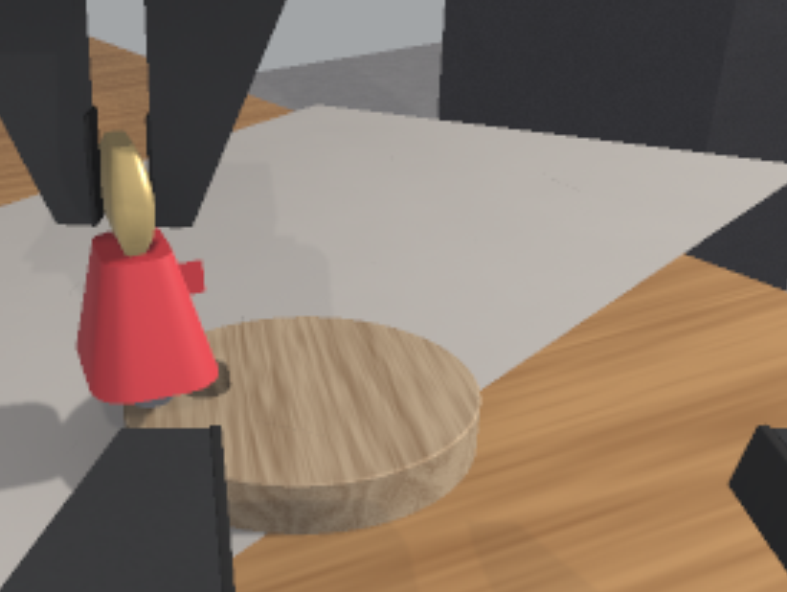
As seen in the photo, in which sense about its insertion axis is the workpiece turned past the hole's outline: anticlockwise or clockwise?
anticlockwise

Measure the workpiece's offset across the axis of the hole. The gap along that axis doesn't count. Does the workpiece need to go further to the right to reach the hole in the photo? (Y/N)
Y

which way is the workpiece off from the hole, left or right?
left

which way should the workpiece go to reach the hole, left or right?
right

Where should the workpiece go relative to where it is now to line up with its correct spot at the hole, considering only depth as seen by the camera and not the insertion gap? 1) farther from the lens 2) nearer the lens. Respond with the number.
1

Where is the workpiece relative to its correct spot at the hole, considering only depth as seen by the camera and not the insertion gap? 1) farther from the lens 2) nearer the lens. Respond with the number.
2

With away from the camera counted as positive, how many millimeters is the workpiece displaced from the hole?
-9.6 mm

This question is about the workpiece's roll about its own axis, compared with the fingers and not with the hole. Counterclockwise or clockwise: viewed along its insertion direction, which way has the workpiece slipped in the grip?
It has slipped counterclockwise in the grip.

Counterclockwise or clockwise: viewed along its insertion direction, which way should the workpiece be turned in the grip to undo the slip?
It should be turned clockwise in the grip.

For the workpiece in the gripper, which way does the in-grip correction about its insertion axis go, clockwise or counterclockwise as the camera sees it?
clockwise
